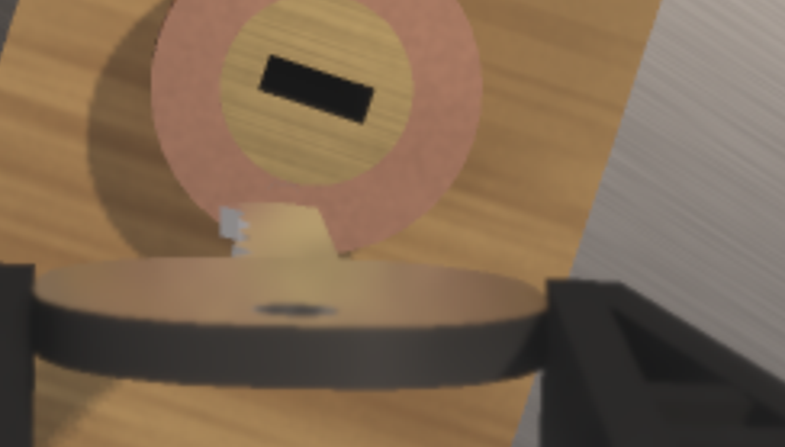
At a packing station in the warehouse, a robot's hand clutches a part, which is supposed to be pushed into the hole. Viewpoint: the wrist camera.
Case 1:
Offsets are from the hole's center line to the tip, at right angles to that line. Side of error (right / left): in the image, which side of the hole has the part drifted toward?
Left
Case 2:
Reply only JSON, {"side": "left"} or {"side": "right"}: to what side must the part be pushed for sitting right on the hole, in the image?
{"side": "right"}
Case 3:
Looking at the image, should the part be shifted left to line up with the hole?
No
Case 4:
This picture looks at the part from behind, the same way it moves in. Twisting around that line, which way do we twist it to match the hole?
Clockwise.
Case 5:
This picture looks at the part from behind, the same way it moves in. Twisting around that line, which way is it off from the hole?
Counterclockwise.
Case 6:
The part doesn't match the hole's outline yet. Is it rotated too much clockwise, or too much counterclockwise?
It's rotated too much counterclockwise.
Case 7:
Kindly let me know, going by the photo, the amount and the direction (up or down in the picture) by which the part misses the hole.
Down, 8 mm
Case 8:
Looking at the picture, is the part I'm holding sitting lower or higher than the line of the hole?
lower
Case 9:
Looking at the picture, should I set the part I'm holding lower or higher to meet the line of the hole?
higher
